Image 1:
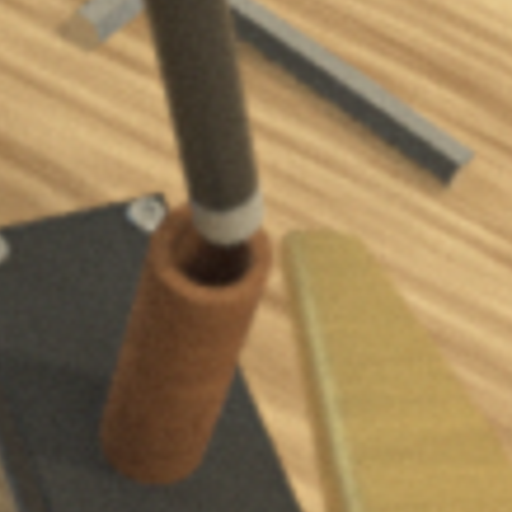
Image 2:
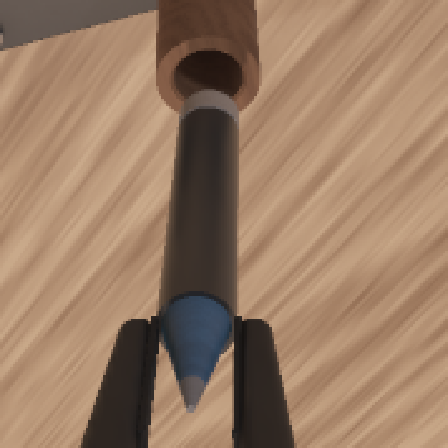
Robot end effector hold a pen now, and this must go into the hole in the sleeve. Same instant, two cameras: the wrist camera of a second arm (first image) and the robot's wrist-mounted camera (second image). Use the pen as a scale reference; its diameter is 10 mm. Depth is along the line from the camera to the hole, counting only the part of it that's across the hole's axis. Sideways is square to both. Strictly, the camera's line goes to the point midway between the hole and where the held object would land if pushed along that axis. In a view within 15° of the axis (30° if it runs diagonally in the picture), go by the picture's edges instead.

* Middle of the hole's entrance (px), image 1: (211, 251)
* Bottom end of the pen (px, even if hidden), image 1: (229, 216)
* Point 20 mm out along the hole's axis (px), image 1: (238, 164)
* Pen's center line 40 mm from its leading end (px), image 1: (192, 35)
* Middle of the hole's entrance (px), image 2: (208, 79)
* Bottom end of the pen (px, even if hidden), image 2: (209, 115)
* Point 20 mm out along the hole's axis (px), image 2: (210, 157)
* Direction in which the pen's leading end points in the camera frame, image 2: [0.00, -0.38, 0.92]
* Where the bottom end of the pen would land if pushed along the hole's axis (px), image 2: (208, 84)
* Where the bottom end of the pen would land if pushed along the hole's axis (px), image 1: (218, 251)

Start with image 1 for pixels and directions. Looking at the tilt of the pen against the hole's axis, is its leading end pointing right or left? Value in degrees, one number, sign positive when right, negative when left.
15

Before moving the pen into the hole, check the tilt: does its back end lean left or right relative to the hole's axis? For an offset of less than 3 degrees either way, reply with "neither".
Left

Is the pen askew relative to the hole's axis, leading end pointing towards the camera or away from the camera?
Away

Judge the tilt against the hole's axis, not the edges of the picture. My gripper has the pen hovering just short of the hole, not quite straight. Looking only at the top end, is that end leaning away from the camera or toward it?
Toward the camera.
